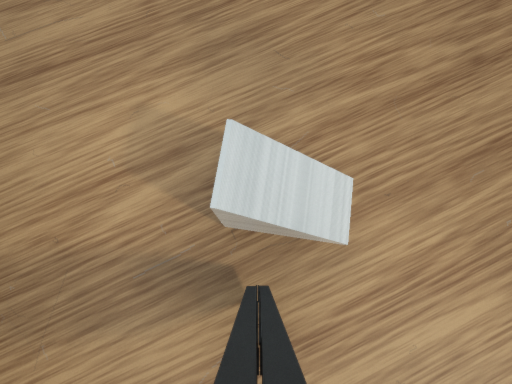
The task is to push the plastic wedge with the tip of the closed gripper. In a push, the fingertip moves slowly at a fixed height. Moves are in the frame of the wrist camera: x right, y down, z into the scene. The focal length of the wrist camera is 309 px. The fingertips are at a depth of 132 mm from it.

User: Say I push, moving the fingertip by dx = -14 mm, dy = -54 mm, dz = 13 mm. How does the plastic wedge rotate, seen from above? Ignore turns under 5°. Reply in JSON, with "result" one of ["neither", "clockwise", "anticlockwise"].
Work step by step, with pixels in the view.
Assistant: The push goes from (257, 298) to (228, 174).
In the view, it goes mostly up.
The center of mass is at (273, 192).
The push's line passes left of the center of mass.
Pushing up, left of the center of mass, turns it clockwise.
Answer: {"result": "clockwise"}

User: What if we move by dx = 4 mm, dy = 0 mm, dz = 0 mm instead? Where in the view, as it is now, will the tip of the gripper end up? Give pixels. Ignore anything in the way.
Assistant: (267, 298)

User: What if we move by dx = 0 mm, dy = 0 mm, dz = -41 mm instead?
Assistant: (258, 346)

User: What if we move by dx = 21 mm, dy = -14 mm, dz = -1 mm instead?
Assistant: (308, 267)

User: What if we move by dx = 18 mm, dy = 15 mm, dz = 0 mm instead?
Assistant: (300, 333)

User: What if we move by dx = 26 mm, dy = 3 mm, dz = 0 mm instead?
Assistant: (320, 306)
